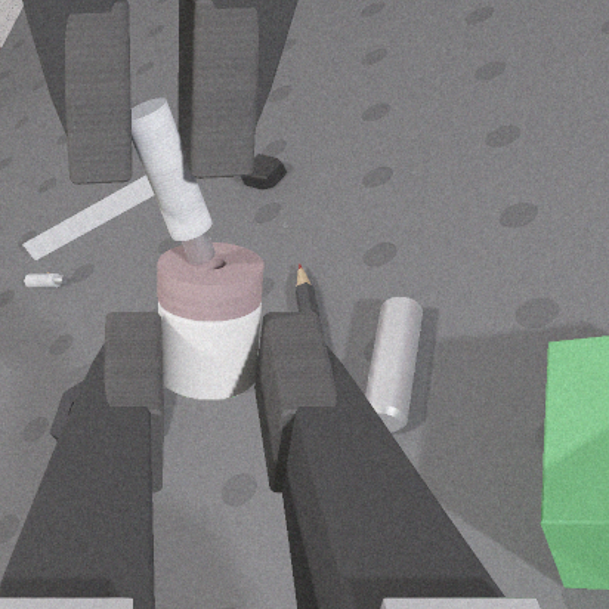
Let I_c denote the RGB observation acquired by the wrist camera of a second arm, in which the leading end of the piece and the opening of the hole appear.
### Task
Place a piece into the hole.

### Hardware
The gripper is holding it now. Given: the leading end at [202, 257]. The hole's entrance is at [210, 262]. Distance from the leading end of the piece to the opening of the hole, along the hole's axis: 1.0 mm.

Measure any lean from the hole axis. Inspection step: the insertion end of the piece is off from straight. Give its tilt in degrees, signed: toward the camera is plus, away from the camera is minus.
-5°

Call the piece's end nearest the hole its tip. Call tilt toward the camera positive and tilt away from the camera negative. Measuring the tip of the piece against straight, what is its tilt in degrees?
-5°

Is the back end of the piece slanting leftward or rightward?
It slants leftward.

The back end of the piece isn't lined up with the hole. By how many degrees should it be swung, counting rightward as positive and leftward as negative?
+20°
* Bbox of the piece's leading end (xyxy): [189, 250, 215, 265]
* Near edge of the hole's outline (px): [210, 269]
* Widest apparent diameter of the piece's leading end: 28 px
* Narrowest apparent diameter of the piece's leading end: 12 px
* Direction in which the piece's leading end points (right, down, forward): [0.37, 0.76, 0.53]
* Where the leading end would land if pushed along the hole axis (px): [202, 262]
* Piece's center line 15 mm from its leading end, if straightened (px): [204, 175]
